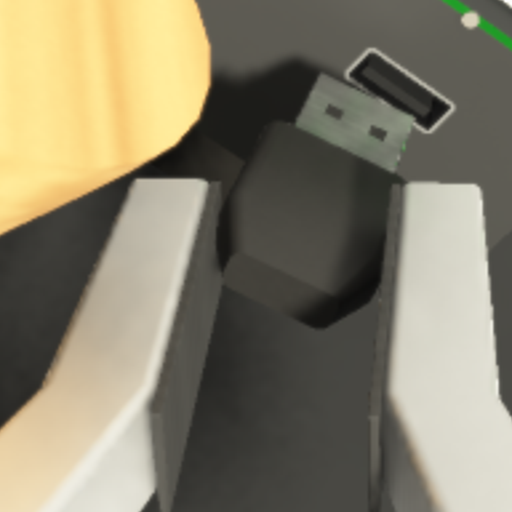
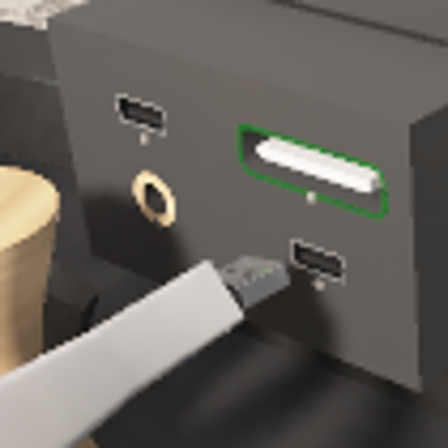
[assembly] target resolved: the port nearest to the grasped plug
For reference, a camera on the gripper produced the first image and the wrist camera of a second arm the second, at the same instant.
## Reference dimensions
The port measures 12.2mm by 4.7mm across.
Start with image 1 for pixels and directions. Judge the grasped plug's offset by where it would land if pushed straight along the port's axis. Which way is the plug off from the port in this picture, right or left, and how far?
Left, 4 mm
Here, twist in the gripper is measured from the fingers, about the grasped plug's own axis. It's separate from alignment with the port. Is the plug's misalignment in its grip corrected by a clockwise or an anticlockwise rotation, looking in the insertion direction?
Anticlockwise
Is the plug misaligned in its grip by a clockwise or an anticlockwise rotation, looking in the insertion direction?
Clockwise
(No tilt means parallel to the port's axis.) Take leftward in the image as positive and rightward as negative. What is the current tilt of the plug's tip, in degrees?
-7°
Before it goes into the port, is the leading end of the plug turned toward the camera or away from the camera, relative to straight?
away
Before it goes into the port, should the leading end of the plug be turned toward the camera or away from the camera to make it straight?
toward
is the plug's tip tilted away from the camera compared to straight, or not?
yes
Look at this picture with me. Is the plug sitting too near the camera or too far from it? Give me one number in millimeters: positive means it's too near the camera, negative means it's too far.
+3 mm
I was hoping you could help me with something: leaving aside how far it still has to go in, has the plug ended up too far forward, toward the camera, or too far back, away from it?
forward
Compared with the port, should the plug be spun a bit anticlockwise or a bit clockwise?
clockwise
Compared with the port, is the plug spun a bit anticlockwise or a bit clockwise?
anticlockwise
